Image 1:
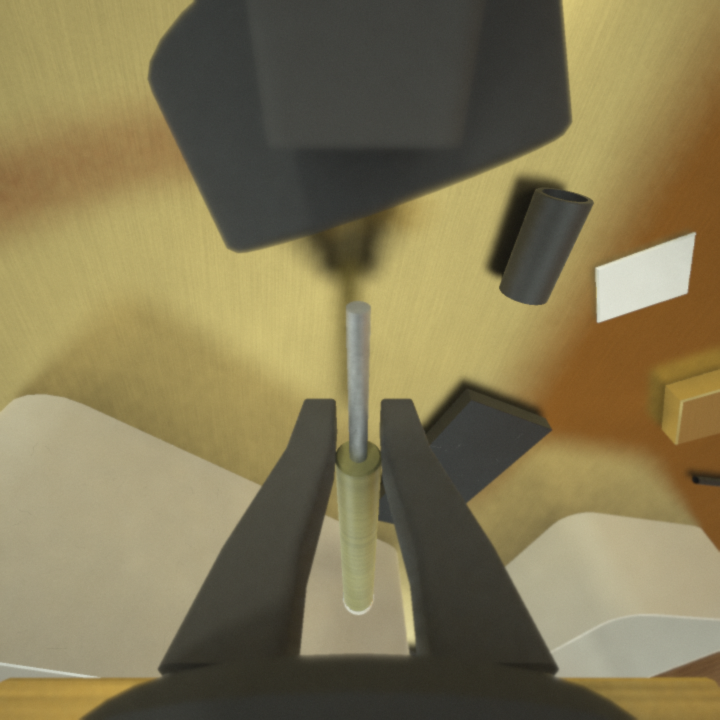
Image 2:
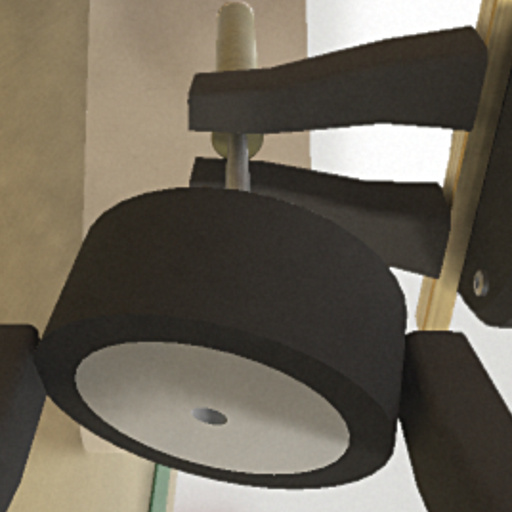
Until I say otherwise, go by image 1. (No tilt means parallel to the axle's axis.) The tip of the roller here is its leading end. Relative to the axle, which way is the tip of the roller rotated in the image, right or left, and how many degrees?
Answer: Right, 19 degrees
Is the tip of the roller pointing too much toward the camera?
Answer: Yes
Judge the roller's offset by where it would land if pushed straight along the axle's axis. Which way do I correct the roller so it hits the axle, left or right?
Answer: left
